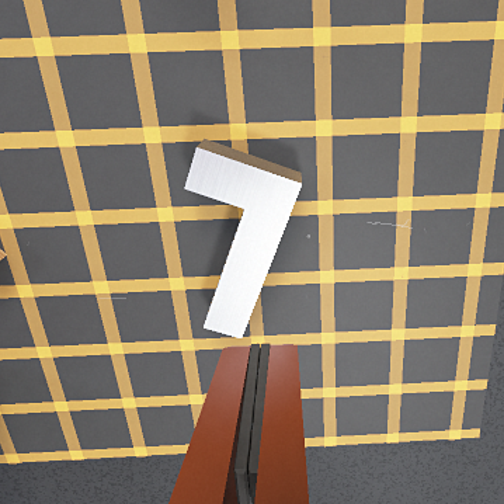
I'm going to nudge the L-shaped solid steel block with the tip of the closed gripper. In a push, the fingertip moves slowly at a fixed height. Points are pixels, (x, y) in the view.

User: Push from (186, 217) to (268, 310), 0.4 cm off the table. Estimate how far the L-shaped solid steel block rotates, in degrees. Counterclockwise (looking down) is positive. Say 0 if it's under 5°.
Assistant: 34
